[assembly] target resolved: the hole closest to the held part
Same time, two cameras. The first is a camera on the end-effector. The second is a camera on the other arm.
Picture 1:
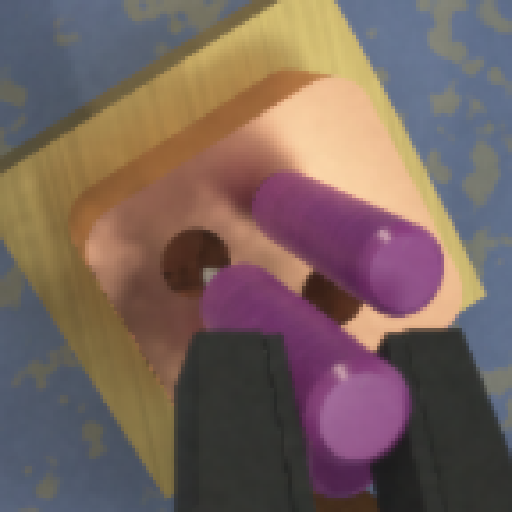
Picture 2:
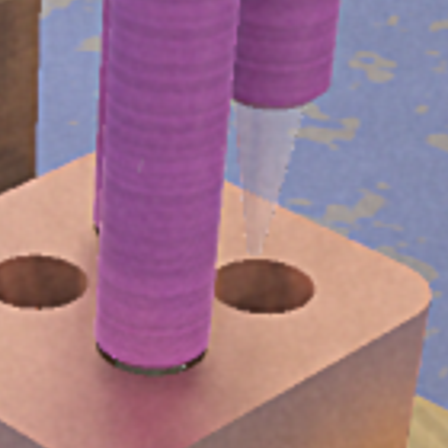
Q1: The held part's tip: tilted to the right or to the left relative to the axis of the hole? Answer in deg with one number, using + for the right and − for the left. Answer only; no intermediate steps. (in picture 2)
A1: 0

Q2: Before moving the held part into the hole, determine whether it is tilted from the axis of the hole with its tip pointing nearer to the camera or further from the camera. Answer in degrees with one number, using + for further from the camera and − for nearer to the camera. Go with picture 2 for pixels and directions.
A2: 0

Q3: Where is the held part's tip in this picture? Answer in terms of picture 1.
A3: (206, 273)

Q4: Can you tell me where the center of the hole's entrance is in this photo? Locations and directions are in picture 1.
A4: (195, 263)

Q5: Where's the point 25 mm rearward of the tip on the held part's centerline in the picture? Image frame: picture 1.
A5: (261, 322)

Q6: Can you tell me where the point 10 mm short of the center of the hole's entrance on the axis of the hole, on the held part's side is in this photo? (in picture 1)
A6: (214, 280)

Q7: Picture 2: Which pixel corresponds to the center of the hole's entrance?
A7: (261, 286)

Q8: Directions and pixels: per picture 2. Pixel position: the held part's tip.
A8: (254, 252)

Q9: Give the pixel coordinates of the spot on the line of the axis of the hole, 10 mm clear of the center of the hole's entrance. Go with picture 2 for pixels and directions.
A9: (271, 186)

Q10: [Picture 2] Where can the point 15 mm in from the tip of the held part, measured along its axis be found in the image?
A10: (269, 98)

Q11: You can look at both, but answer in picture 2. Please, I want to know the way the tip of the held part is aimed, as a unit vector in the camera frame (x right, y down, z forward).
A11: [0.03, 0.80, 0.60]

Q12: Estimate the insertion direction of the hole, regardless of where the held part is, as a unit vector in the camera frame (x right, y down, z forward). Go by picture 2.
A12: [0.03, 0.80, 0.60]

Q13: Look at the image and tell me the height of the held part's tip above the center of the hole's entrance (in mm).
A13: 3 mm

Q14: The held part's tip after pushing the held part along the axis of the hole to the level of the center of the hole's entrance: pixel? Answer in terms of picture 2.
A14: (251, 282)

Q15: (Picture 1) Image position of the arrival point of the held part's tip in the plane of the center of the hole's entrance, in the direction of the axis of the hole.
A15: (201, 268)
